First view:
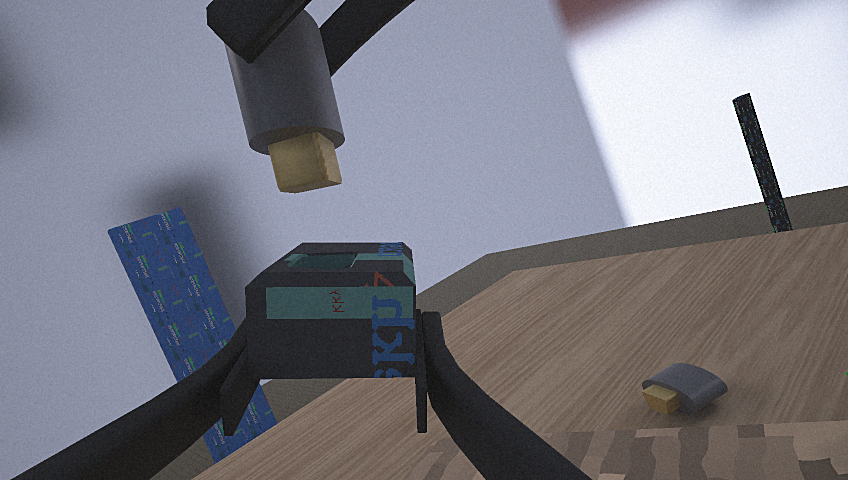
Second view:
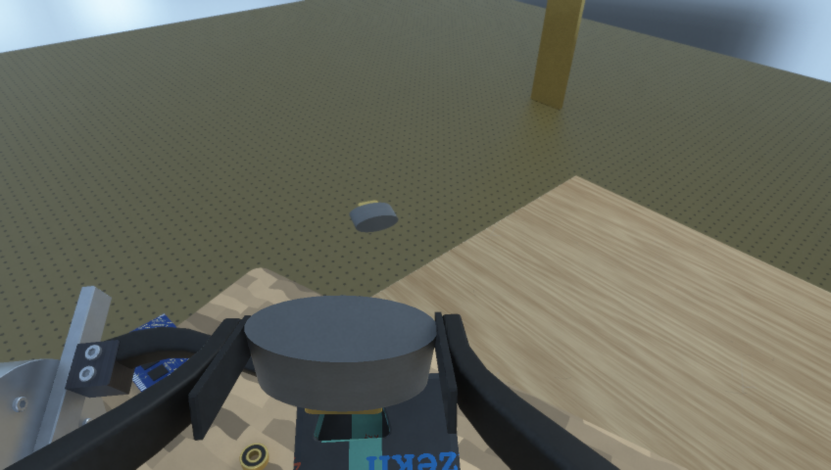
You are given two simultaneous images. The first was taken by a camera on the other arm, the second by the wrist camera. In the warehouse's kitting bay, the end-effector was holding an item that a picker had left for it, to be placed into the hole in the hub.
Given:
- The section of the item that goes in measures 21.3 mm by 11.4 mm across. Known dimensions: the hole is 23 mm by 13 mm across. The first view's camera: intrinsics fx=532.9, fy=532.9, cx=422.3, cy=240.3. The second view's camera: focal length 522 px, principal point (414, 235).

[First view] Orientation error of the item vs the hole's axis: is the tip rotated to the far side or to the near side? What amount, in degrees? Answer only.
Near side, 6 degrees

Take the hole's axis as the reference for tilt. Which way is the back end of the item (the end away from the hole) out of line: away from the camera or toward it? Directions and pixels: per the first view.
Away from the camera

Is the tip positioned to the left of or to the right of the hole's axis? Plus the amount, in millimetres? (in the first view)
Left, 2.4 mm

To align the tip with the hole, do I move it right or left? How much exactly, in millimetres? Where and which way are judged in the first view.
Right, 2.4 mm
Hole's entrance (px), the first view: (324, 259)
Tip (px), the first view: (311, 187)
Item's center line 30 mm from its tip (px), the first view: (279, 52)
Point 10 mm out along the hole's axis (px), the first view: (323, 215)
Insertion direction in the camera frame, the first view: [0.00, 0.99, 0.13]
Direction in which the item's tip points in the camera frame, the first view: [0.22, 0.97, 0.06]
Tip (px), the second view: (344, 395)
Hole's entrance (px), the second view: (352, 416)
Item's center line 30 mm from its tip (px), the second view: (343, 337)
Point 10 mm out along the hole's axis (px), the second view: (349, 409)
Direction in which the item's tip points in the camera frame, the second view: [-0.08, 0.69, 0.72]
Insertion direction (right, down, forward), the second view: [-0.02, 0.51, 0.86]
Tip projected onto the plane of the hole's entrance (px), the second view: (349, 408)
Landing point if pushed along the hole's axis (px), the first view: (313, 260)
